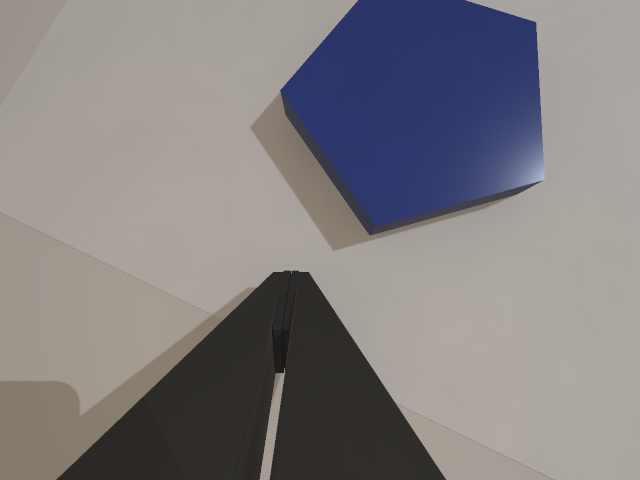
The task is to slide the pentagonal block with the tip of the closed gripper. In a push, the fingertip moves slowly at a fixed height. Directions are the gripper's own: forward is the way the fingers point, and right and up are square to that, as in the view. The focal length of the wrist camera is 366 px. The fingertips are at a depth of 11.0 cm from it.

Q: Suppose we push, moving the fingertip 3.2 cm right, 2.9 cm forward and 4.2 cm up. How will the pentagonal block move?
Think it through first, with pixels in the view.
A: The push goes from (292, 290) to (395, 131).
In the view, it goes mostly up.
The center of mass is at (416, 107).
The push's line passes through the center of mass.
Pushing up, through the center of mass, slides it with almost no turn.
Answer: It slides along with almost no turn.
